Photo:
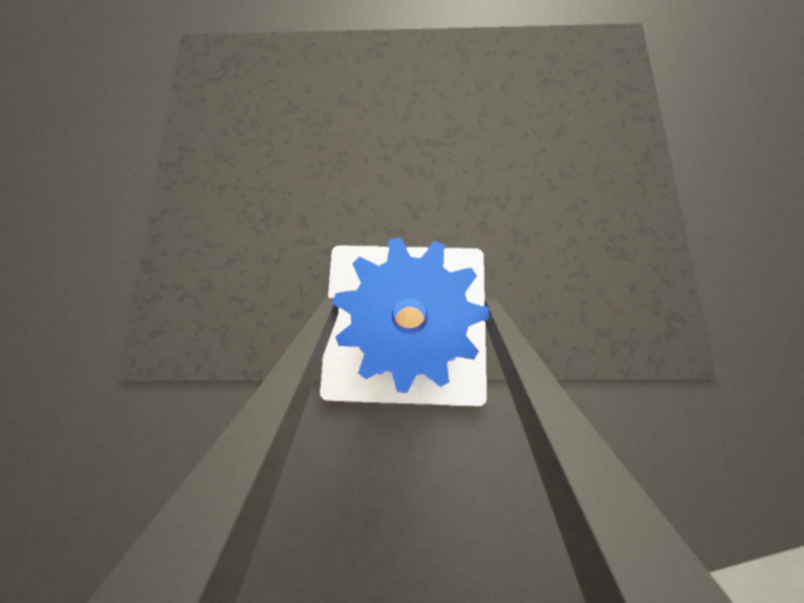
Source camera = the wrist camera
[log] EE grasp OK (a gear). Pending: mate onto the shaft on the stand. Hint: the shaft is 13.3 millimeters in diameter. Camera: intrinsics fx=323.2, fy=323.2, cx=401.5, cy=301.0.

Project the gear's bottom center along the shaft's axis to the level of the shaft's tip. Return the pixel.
(409, 317)

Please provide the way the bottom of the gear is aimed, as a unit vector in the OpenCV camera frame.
[0.02, -0.08, 1.00]

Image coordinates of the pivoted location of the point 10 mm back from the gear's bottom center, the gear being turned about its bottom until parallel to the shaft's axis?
(409, 307)

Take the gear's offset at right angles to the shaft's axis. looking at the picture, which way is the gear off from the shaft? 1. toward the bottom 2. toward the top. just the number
2

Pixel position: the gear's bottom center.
(409, 312)

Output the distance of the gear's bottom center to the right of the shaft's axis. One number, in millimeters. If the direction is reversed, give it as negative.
-0.1

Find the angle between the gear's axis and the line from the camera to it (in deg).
6

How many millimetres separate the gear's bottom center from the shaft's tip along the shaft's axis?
Unclear from nearly end-on: roughly 10 to 26 mm. A side view would help.

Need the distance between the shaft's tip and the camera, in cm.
15.2 cm

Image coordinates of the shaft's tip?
(409, 320)

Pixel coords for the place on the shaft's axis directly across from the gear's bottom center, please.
(409, 316)

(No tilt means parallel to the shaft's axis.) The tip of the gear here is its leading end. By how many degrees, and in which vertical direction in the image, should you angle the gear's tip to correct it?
17° down

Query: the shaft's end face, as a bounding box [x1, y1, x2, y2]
[395, 307, 423, 335]

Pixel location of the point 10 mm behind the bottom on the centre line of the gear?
(409, 314)

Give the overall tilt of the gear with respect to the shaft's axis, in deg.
17
